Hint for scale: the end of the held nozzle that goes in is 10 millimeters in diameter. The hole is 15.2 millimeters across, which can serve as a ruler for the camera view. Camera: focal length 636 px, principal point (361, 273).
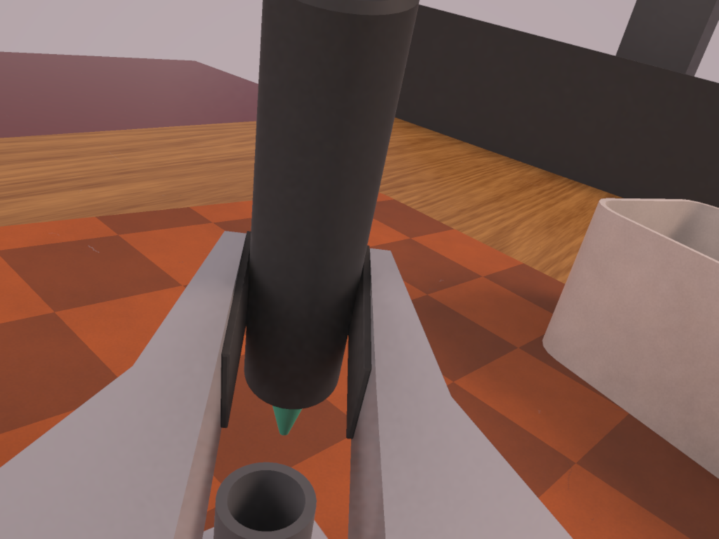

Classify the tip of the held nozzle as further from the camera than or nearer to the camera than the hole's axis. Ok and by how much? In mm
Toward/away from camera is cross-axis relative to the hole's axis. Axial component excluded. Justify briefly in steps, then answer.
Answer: Tip at (284, 431), hole at (266, 499)
Gap along the axis ≈ 8.5 mm
Pushed straight in, it lands at (280, 462)
Its miss has a component of 38.0 px further from the camera
Scale that way ≈ 3.78 px/mm
Offset = 38.0 / 3.78 = 10.1 mm
Answer: further, 10.1 mm
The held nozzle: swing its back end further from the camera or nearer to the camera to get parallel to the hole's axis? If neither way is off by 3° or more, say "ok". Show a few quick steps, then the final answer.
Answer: If it were straight, the held nozzle would be seen about 47° from end-on
It's seen about 33° from end-on
Its back end leans 47 - 33 = 14° nearer to the camera, so its tip points further from the camera
Answer: further
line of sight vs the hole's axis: 42°
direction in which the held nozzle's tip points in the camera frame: [-0.15, 0.73, 0.67]
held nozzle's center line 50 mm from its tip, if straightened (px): (310, 204)
